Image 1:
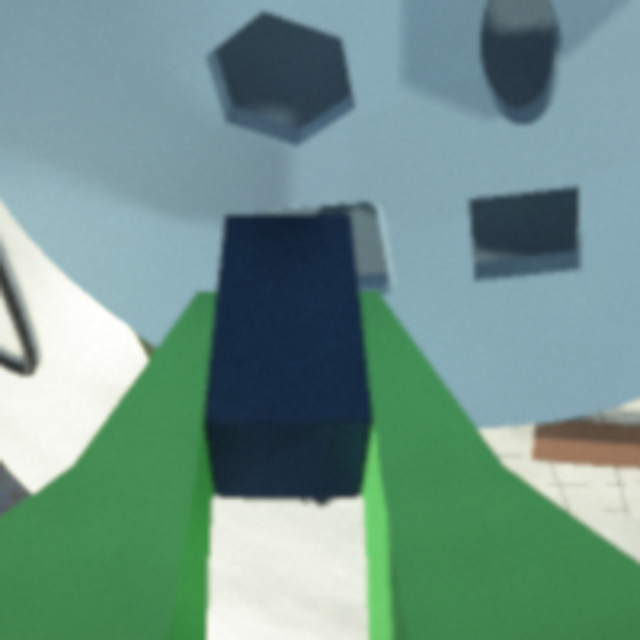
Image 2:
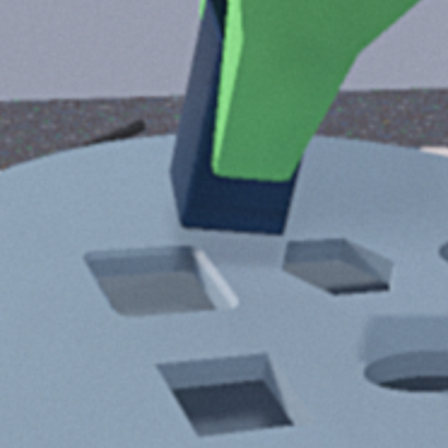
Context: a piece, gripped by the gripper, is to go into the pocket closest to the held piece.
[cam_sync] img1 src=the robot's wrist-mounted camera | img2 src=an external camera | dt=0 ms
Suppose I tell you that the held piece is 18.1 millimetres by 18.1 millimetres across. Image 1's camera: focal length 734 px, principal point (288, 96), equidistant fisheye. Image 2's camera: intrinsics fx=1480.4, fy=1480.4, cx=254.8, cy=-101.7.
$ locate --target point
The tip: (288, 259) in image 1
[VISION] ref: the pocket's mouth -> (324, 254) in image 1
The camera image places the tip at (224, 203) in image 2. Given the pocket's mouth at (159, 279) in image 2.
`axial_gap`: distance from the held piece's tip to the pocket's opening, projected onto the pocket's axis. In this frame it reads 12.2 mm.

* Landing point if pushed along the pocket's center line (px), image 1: (297, 206)

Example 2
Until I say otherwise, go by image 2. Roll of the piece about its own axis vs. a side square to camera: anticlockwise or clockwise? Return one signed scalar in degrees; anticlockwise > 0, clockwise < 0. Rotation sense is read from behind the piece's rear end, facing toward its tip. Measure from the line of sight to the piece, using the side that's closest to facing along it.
15
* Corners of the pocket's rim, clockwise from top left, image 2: (86, 254), (194, 247), (236, 304), (121, 314)
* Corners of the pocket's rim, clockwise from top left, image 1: (253, 214), (375, 204), (391, 290), (280, 297)

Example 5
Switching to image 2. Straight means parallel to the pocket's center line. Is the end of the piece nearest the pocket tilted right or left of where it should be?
left

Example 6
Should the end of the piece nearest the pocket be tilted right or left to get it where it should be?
right
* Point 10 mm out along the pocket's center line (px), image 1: (318, 298)

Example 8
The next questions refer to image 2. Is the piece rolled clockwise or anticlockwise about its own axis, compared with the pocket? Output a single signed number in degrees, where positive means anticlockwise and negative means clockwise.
-12

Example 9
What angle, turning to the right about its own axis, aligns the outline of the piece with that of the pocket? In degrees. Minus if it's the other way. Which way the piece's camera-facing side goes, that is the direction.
12
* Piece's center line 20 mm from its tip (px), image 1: (288, 363)

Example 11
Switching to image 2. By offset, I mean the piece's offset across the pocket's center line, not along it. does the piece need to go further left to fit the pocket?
yes

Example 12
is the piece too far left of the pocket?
no
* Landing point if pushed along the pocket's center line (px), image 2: (215, 267)

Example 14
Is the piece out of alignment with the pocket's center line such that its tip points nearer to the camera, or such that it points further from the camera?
Further

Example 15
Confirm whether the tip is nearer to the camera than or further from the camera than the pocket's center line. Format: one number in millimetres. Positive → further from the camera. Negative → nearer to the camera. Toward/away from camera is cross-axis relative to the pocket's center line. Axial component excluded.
6.8
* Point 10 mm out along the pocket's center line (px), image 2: (167, 225)

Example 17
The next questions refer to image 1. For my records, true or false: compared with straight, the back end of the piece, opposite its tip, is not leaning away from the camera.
True

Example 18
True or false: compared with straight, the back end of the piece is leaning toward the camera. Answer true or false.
true
